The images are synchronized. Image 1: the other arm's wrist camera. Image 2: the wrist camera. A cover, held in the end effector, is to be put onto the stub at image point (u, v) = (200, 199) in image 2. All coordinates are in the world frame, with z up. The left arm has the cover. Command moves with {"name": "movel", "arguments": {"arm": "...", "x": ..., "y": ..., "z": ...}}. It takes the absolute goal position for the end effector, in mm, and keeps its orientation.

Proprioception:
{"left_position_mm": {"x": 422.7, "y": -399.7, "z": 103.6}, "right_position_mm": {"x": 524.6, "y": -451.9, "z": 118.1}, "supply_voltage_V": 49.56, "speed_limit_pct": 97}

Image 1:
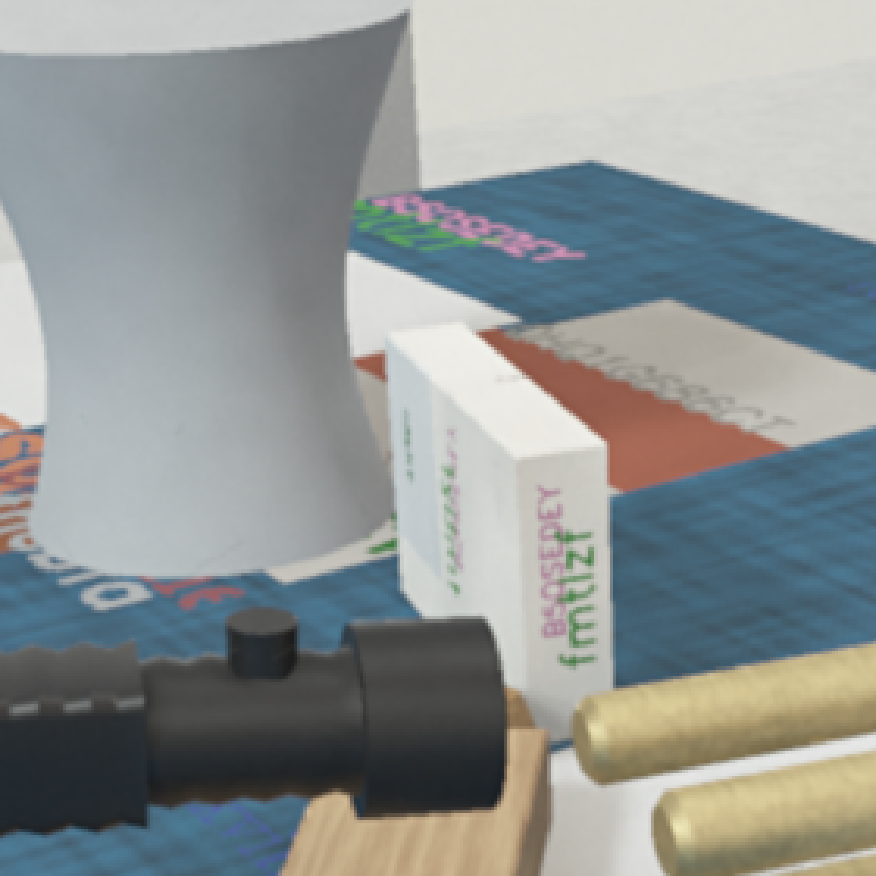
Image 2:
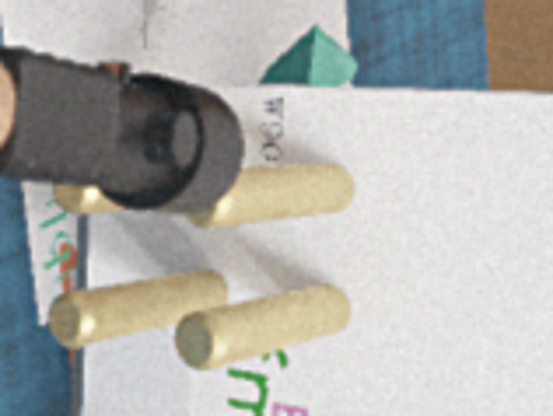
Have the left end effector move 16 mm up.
{"name": "movel", "arguments": {"arm": "left", "x": 422.7, "y": -399.7, "z": 119.6}}
